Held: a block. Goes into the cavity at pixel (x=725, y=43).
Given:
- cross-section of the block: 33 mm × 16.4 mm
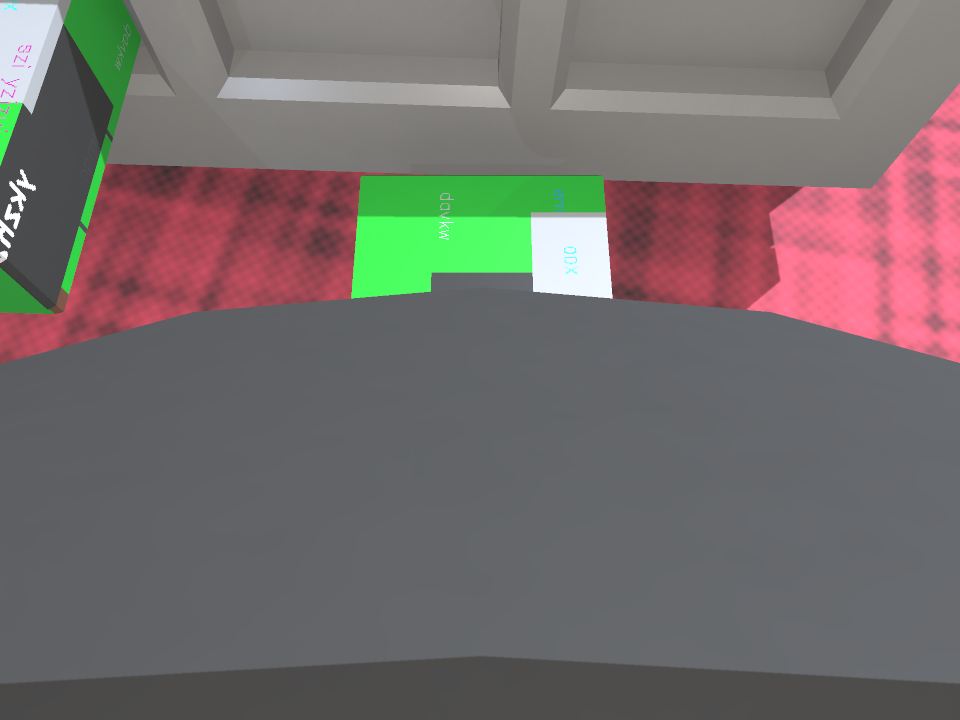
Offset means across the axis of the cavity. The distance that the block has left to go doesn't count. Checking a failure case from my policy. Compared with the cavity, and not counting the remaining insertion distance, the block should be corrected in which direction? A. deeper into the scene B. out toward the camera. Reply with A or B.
B

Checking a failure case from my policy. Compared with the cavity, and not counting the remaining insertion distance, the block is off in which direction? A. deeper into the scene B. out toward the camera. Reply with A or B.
A

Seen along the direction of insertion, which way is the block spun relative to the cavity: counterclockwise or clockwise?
It's spun counterclockwise.

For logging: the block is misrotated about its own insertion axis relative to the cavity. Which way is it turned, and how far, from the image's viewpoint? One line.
counterclockwise 2 degrees

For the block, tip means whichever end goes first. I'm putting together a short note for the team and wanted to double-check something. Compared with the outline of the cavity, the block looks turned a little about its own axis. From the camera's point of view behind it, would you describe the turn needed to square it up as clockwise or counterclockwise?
Clockwise

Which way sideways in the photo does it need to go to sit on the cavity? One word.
right

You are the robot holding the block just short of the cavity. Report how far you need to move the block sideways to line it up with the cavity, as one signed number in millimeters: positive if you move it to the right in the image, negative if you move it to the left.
+33.9 mm

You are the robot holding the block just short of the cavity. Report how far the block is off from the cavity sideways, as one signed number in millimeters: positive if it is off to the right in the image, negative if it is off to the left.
-33.9 mm
